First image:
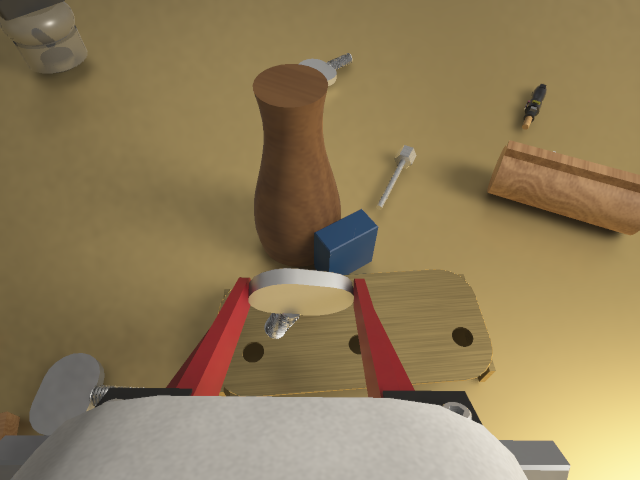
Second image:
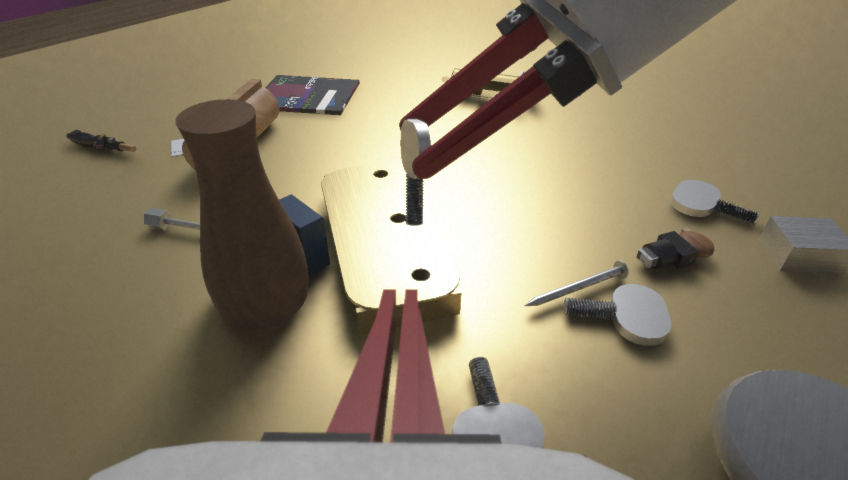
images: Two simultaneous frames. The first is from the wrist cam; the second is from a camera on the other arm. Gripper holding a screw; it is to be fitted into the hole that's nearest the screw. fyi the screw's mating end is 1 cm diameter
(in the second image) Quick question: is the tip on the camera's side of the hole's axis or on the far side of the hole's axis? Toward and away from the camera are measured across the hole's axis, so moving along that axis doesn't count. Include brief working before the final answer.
The second image: tip at (414, 223), hole at (420, 274)
The first image: tip at (274, 328), hole at (253, 352)
Let g be the gap along the axis, d the offset away from the second image's camera, and s the offset to the right in the second image
s ≈ -3.3 mm
In the second image it looks 26.9 mm out along the axis: 0.73 g + 0.68 d + 0.01 s = 26.9
In the first image it looks 6.4 mm out along the axis: 0.39 g - 0.5 d - 0.78 s = 6.4
Solving: g = 25.5 mm, d = 12.2 mm
Final answer: Far side
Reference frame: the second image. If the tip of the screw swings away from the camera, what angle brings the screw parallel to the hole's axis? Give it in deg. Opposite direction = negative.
+20
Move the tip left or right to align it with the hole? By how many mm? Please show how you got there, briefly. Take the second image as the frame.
Tip at (414, 223), hole at (420, 274)
Gap along the axis ≈ 25.4 mm
Pushed straight in, it lands at (414, 259)
Its miss has a component of 6.0 px left
Scale that way ≈ 1.83 px/mm
Offset = 6.0 / 1.83 = 3.3 mm
Final answer: Right, 3.3 mm
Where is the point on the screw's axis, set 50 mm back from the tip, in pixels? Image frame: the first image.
(311, 281)
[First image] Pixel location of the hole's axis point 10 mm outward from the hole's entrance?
(250, 344)
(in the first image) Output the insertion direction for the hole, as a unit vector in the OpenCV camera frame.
[-0.01, 0.60, 0.80]
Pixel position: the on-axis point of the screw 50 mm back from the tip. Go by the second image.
(414, 127)
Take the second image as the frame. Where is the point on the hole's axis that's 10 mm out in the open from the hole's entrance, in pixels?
(420, 260)
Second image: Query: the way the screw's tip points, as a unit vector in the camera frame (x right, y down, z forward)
[-0.01, 0.95, 0.32]
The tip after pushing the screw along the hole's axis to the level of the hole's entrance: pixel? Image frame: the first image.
(278, 349)
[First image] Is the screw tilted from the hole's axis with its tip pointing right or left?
Left
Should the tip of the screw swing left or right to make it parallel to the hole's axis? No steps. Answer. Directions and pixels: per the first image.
Right
